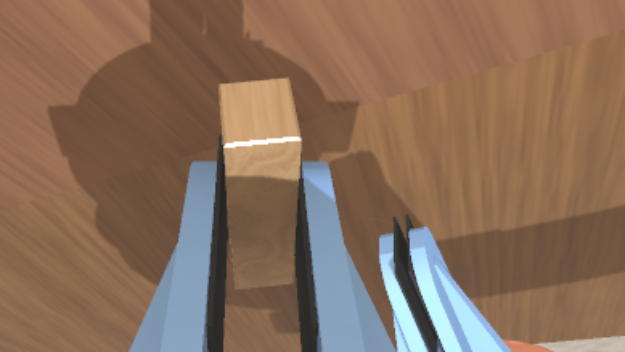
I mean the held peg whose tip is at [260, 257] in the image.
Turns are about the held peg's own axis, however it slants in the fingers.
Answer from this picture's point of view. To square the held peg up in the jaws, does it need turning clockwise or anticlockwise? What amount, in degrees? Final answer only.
clockwise, 6 degrees
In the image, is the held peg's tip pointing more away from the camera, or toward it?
away
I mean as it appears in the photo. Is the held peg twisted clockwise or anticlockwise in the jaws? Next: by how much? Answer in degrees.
anticlockwise, 6 degrees
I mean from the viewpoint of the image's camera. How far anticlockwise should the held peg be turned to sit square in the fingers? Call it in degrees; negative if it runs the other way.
-6
